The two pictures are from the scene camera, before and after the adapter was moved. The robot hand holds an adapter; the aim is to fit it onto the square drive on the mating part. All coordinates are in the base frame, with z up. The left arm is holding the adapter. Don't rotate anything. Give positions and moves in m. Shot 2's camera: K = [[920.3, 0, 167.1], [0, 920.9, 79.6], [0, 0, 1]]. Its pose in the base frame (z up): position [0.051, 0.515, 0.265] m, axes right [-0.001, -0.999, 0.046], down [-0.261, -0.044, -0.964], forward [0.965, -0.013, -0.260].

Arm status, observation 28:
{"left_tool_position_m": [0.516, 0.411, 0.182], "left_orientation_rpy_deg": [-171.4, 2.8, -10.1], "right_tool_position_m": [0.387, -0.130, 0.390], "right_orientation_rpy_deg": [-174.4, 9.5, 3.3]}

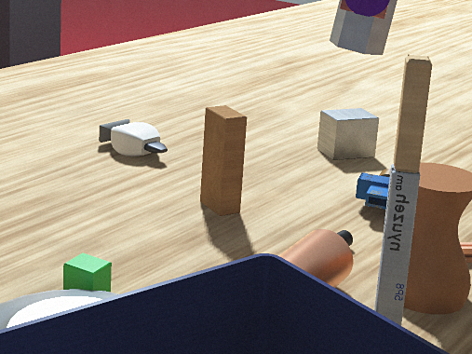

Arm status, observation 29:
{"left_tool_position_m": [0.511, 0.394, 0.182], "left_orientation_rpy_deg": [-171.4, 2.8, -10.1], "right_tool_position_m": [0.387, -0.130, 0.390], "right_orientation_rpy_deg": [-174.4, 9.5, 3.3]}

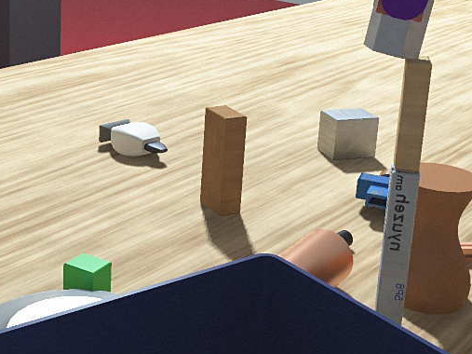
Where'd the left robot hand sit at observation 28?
[0.516, 0.411, 0.182]
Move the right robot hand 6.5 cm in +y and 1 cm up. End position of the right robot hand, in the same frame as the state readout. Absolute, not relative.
[0.387, -0.065, 0.400]
